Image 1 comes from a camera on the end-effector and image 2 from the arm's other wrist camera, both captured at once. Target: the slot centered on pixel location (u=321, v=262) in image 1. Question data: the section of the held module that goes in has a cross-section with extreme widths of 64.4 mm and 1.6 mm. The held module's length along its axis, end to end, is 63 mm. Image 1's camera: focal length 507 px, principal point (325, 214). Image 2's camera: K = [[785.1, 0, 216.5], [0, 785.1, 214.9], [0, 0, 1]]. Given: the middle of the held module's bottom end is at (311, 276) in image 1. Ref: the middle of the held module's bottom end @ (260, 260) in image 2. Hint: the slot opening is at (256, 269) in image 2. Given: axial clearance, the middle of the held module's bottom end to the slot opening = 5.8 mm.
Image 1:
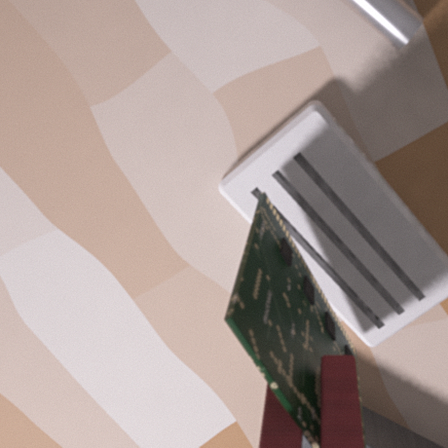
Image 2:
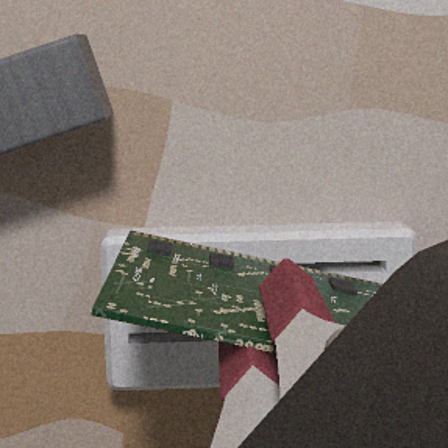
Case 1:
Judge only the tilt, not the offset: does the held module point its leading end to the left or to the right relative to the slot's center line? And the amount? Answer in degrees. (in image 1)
1 degree right
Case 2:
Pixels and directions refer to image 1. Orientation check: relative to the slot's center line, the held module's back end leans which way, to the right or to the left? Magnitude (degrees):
1 degree left
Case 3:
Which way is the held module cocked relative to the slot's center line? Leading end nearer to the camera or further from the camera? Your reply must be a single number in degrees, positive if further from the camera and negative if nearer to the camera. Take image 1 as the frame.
-2
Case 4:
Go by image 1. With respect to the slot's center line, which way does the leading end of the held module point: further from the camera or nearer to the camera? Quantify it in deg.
2 degrees nearer
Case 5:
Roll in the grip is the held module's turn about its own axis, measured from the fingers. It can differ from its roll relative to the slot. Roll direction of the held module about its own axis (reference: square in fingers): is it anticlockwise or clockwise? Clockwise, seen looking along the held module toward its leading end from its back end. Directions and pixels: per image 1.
Anticlockwise
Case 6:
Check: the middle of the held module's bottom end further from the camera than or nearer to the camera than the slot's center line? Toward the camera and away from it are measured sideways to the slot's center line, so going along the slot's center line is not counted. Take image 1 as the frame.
Further
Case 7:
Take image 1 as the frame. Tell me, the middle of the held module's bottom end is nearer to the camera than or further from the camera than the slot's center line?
Further
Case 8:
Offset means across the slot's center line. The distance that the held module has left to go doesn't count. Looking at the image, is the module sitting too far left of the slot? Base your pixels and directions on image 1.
Yes
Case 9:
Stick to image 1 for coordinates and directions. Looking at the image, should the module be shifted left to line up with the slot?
No
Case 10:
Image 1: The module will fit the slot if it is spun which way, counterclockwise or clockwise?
counterclockwise
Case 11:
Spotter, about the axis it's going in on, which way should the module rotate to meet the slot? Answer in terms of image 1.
Counterclockwise
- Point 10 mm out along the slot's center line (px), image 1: (322, 277)
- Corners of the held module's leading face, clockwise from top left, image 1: (262, 196), (266, 194), (354, 346), (350, 348)
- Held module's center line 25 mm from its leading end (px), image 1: (310, 324)
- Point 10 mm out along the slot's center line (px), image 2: (260, 281)
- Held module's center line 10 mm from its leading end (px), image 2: (263, 271)
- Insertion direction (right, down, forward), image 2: [-0.04, -0.21, 0.98]
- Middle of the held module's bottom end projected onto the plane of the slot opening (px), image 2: (258, 254)
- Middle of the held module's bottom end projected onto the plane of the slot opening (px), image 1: (311, 268)
